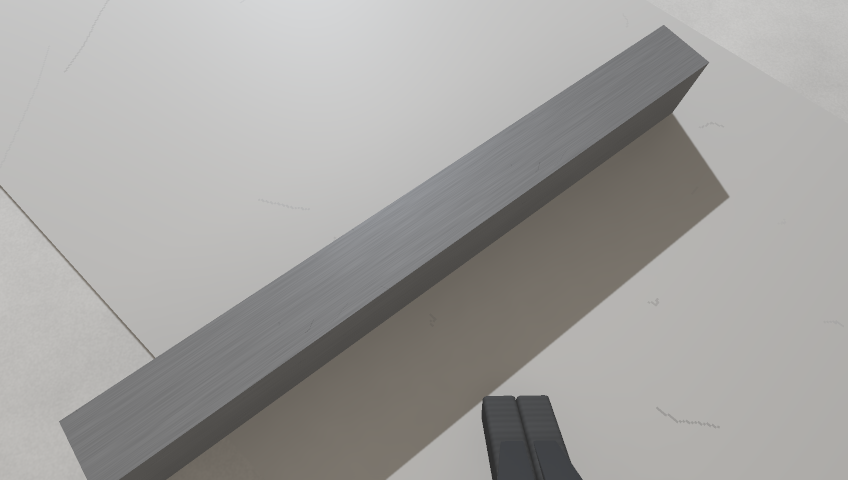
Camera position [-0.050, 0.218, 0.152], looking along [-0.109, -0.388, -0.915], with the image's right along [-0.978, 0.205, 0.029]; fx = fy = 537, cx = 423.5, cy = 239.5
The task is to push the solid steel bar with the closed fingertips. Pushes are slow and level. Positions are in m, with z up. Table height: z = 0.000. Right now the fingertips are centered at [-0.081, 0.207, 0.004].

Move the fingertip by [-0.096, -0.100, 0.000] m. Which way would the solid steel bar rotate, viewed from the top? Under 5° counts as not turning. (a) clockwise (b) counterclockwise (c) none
c

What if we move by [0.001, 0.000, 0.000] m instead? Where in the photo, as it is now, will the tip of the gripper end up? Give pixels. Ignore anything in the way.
[509, 407]

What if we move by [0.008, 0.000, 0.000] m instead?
[486, 412]
